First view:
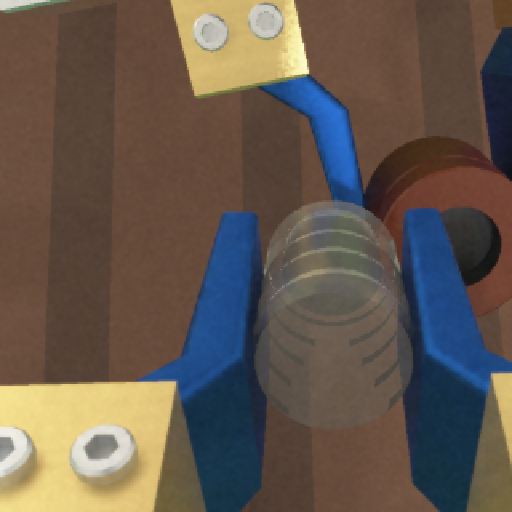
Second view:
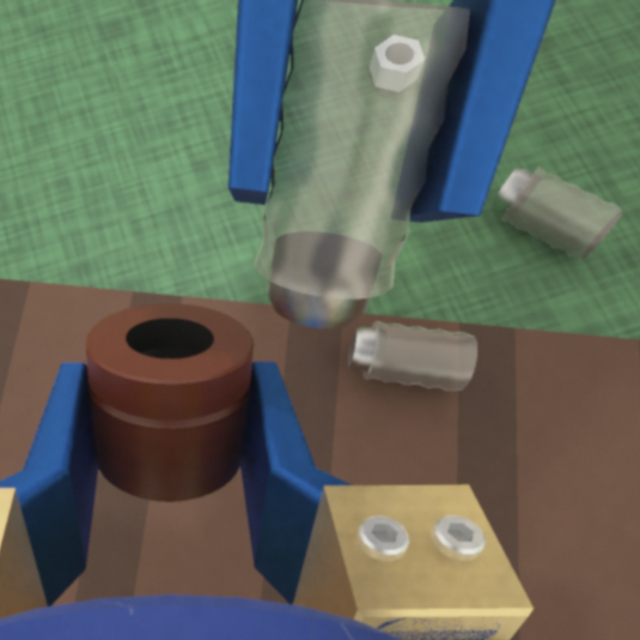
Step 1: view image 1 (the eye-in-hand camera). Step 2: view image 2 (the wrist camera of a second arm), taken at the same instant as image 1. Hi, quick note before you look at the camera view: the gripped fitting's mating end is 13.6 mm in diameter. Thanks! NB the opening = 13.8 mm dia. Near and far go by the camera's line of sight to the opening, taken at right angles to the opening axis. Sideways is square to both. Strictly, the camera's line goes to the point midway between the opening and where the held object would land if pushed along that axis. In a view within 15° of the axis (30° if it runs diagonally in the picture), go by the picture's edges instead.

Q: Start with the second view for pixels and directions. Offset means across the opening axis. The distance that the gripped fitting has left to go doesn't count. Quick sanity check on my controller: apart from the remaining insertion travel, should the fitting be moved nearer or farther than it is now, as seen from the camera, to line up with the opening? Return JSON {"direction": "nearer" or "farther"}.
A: {"direction": "farther"}
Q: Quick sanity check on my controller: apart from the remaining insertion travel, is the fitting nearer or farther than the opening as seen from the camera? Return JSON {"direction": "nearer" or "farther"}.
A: {"direction": "nearer"}
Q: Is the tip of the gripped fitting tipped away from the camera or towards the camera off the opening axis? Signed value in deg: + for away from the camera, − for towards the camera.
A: -1
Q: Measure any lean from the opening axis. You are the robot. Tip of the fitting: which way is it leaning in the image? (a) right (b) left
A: b
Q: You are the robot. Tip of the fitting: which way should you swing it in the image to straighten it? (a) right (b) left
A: a
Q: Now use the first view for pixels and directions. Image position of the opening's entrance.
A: (458, 248)
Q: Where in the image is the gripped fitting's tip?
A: (331, 248)
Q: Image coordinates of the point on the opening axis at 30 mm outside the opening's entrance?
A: (510, 331)
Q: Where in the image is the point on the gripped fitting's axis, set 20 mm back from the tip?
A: (333, 307)
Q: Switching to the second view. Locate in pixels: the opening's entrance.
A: (169, 337)
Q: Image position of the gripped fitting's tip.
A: (314, 309)
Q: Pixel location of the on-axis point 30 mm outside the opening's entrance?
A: (171, 120)
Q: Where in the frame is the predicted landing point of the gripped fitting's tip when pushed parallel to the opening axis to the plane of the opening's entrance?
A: (305, 361)
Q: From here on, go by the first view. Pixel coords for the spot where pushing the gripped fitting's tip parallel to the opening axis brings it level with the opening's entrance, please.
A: (328, 231)
